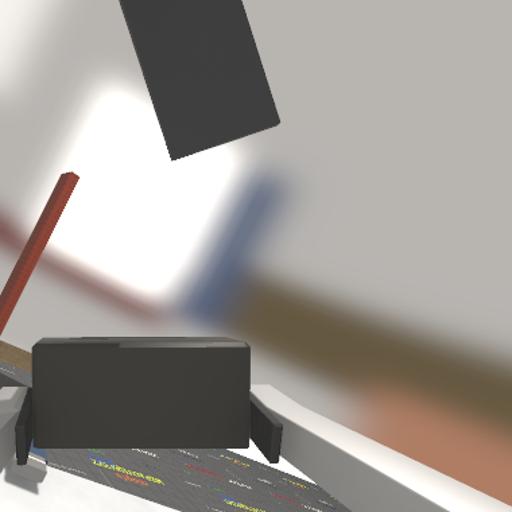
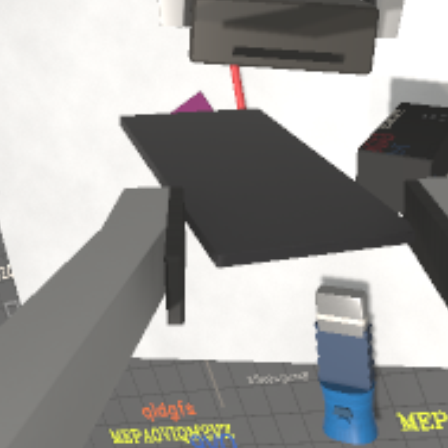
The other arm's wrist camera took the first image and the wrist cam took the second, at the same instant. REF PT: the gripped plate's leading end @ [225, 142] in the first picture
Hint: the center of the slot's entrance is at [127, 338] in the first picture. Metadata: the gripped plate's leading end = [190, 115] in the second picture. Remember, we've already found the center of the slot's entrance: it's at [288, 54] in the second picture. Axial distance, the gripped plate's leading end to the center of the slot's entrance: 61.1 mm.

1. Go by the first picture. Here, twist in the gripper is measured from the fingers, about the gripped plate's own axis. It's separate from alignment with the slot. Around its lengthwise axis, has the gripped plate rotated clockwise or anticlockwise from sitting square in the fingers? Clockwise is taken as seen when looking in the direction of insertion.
clockwise
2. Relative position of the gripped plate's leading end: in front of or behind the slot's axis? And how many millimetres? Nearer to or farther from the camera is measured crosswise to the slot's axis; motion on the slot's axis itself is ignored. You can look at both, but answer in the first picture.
behind, 10.7 mm
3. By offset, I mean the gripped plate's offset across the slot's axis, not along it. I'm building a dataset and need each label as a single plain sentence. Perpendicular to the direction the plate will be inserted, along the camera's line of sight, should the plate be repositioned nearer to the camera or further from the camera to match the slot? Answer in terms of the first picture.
It should be repositioned nearer to the camera.
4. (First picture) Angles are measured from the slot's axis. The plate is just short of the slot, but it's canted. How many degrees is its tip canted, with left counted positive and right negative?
-18°
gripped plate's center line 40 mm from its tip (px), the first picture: [186, 19]
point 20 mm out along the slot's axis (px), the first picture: [127, 273]
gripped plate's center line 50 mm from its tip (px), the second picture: [276, 201]
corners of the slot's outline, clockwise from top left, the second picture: [233, 46], [345, 53], [343, 63], [232, 55]
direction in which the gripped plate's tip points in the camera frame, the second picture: [-0.30, -0.25, 0.92]
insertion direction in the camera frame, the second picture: [0.01, -0.23, 0.97]
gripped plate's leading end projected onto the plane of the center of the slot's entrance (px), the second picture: [191, 61]
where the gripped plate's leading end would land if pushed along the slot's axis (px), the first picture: [223, 336]
